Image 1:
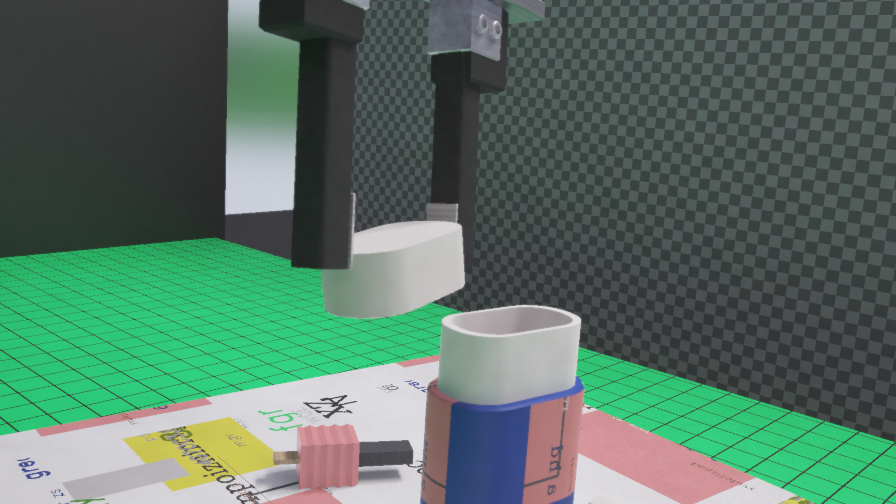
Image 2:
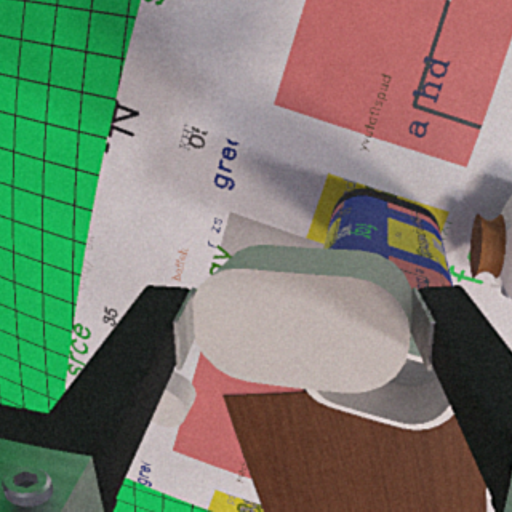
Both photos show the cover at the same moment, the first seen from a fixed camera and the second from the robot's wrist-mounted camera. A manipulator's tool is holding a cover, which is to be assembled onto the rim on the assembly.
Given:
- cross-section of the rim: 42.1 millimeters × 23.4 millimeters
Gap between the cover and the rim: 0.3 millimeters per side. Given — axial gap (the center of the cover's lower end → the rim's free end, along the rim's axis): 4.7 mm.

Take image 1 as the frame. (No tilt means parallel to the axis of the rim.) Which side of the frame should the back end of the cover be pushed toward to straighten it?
Right
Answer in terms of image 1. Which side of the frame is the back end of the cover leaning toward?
Left
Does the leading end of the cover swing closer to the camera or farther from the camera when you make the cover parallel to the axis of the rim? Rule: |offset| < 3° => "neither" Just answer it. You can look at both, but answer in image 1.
neither
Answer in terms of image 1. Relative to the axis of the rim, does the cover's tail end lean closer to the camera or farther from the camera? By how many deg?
Closer, 1.1°
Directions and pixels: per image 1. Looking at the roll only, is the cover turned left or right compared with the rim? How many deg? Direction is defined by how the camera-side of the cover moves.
Right, 19.6°
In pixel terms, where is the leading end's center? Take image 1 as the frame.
(397, 295)
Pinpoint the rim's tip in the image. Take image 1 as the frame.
(512, 319)
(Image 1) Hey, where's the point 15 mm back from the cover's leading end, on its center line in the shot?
(393, 242)
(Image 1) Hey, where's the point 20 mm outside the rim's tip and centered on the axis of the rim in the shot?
(518, 248)
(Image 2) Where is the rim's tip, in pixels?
(383, 386)
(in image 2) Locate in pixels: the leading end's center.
(312, 301)
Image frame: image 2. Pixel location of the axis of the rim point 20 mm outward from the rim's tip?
(382, 437)
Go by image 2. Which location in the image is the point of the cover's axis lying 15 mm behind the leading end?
(297, 329)
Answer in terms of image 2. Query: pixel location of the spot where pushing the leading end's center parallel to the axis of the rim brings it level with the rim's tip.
(315, 292)
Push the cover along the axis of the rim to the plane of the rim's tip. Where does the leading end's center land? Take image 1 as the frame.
(396, 312)
